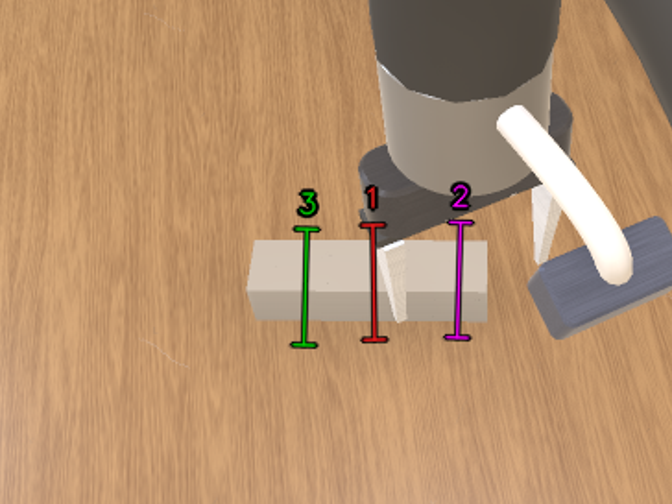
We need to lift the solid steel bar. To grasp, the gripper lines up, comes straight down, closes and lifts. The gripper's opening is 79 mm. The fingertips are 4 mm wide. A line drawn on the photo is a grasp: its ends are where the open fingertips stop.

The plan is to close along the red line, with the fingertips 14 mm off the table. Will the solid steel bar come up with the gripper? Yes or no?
Yes
